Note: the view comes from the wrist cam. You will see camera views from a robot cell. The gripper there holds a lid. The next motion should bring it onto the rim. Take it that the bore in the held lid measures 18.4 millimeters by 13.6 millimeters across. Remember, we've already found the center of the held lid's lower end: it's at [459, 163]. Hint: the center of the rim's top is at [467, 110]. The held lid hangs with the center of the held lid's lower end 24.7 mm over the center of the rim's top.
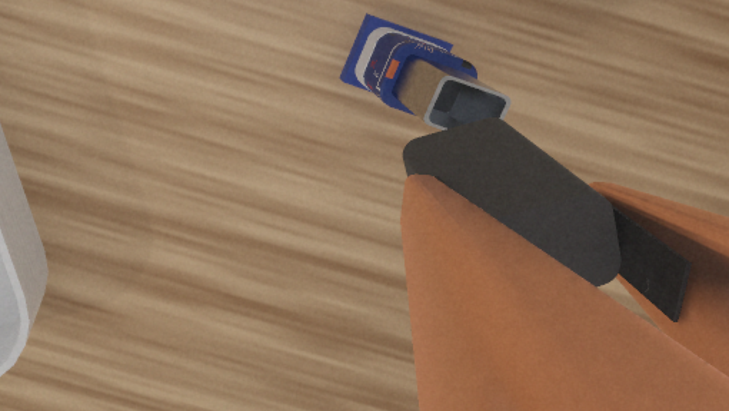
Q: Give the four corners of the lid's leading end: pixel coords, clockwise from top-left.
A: [398, 142], [505, 112], [519, 184], [415, 212]
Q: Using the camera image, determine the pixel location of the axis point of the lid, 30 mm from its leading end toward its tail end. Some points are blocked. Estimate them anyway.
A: [541, 247]
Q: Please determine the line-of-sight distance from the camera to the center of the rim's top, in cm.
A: 17.0 cm
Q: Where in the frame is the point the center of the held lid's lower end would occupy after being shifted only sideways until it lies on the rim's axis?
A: [521, 146]
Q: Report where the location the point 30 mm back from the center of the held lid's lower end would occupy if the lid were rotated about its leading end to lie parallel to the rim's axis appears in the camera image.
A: [540, 235]
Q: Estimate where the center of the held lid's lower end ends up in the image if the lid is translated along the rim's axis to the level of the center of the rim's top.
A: [415, 124]
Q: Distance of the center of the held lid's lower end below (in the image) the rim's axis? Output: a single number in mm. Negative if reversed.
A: 3.7
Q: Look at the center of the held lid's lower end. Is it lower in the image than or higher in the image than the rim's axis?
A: Lower
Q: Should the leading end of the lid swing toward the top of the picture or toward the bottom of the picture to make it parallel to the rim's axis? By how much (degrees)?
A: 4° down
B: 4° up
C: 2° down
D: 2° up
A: A
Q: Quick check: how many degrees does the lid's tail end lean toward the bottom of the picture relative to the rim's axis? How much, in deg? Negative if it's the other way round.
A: 4
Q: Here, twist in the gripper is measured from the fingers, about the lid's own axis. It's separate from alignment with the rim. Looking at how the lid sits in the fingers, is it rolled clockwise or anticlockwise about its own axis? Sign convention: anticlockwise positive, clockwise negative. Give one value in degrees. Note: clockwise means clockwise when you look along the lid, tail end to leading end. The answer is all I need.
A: 19
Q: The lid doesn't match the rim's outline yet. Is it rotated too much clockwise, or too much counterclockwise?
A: It's rotated too much counterclockwise.
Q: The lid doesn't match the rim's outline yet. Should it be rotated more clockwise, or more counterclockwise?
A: It should be rotated more clockwise.
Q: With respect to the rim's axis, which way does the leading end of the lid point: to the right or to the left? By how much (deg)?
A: Left, 1°
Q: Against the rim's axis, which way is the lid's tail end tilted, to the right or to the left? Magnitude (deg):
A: Right, 1°
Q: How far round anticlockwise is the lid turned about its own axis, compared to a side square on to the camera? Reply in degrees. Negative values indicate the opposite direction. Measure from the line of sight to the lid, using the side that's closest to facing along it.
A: -27
